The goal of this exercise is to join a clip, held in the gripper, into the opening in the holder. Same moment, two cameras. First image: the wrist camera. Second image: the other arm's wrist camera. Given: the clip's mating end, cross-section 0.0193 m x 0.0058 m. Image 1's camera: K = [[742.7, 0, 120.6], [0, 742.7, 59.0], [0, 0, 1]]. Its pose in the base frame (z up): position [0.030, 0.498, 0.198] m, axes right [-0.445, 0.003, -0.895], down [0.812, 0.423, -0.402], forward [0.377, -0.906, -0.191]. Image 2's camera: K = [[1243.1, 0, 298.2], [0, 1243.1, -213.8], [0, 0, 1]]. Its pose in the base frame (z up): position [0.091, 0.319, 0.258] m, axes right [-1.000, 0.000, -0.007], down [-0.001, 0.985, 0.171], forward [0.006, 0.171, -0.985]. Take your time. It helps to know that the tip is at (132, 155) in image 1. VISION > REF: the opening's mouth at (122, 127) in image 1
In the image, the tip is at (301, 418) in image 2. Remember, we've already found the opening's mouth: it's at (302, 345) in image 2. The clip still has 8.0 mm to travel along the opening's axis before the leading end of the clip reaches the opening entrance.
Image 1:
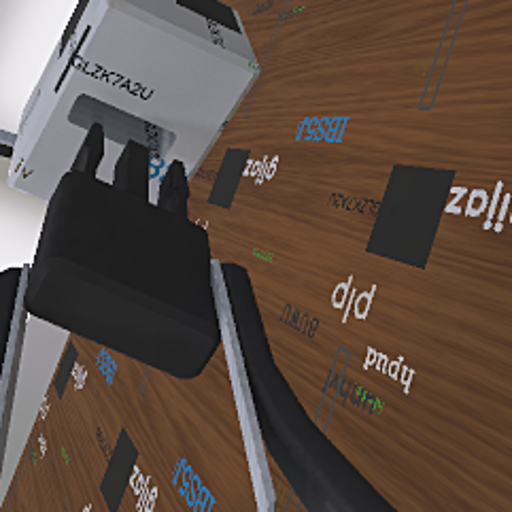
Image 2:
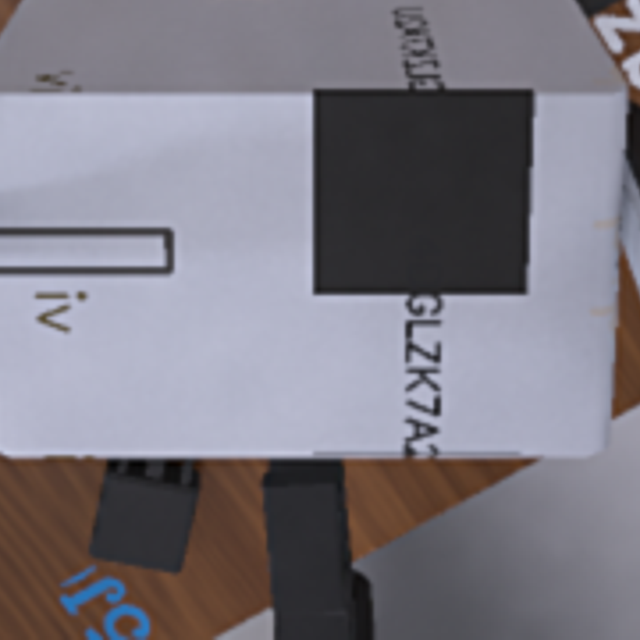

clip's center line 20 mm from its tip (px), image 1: (128, 214)
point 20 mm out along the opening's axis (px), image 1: (123, 192)
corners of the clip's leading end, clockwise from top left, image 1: (94, 120), (184, 162), (169, 189), (79, 148)
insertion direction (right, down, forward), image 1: [-0.01, -0.43, 0.90]
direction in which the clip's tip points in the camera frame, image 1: [0.04, -0.31, 0.95]
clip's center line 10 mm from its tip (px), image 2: (311, 532)
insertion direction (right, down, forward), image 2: [0.00, -0.98, -0.18]
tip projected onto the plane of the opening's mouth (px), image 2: (301, 331)
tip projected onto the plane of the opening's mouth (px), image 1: (131, 131)
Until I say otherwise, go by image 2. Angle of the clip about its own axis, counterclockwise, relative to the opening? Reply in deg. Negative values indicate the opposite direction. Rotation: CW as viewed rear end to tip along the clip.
1
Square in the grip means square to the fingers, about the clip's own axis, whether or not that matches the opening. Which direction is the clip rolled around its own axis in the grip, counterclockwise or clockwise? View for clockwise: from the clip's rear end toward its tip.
clockwise
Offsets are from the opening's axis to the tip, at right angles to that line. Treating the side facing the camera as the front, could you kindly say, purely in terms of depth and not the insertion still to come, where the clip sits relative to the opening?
Behind it
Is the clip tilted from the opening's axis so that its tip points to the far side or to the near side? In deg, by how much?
6° to the far side
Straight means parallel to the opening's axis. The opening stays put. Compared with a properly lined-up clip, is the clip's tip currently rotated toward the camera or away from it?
The tip is rotated 6° away from the camera.
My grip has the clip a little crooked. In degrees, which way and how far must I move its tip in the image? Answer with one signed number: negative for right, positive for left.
-5°
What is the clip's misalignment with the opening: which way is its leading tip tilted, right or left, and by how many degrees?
Left, 5 degrees
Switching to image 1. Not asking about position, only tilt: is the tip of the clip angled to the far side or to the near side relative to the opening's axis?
far side
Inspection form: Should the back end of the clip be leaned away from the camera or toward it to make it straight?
The back end should be leaned 7° away from the camera.
